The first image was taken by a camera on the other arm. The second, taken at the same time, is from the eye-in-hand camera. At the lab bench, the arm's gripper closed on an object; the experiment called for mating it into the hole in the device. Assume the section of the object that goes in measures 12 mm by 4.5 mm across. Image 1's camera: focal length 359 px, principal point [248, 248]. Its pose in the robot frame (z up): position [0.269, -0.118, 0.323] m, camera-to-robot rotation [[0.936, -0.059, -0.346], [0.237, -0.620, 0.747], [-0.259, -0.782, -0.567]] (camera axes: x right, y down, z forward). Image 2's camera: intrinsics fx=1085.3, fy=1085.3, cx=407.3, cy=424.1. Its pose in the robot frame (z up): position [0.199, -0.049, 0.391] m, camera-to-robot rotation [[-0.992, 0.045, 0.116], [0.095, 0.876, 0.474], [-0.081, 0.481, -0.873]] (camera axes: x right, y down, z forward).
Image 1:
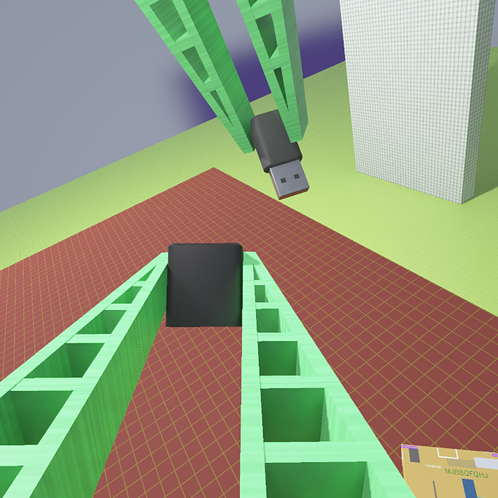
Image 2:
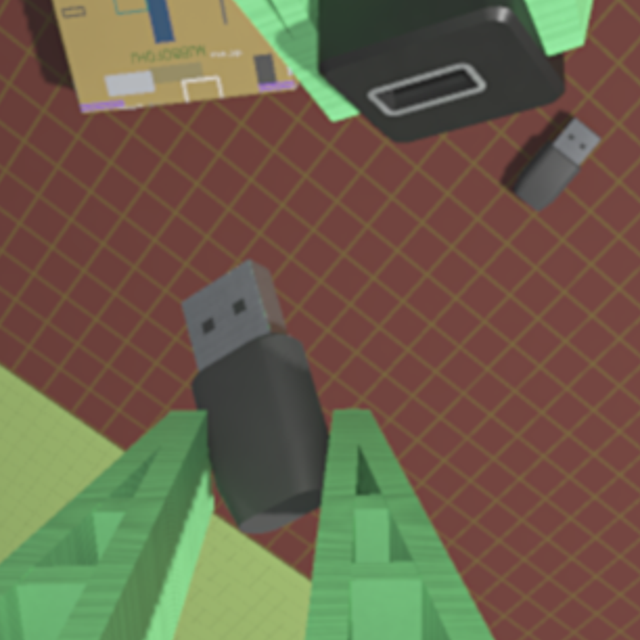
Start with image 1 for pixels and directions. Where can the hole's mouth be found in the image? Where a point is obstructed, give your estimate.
[214, 247]

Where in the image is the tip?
[294, 194]

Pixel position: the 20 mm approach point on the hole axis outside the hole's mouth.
[214, 195]

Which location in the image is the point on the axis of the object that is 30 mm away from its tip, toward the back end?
[268, 124]

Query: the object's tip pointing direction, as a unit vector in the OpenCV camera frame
[0.32, 0.94, -0.15]

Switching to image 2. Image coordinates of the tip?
[224, 285]

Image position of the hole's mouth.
[426, 90]

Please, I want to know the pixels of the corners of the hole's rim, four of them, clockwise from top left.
[372, 93], [463, 66], [480, 86], [392, 112]

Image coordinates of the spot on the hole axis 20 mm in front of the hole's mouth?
[429, 237]

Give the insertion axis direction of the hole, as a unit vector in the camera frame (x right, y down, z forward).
[-0.01, -0.97, 0.25]

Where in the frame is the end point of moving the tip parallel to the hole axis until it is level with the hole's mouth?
[228, 146]

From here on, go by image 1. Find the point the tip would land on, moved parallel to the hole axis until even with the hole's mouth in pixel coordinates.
[295, 247]

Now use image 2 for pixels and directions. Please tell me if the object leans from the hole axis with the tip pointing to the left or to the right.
left

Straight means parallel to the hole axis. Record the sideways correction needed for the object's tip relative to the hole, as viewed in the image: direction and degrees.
Right, 15.4°

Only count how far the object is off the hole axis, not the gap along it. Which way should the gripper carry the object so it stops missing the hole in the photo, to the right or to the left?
It should carry it to the right.

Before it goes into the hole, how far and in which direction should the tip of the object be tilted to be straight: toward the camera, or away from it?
10.3° toward the camera

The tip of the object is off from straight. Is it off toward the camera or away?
away

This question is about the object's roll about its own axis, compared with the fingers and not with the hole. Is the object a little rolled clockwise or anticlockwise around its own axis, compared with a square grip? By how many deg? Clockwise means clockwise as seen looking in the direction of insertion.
anticlockwise, 31.9°

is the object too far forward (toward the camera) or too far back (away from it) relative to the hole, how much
too far back, 15.6 mm

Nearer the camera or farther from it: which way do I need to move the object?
Nearer the camera.

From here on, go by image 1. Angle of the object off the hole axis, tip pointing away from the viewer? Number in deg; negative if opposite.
0.6
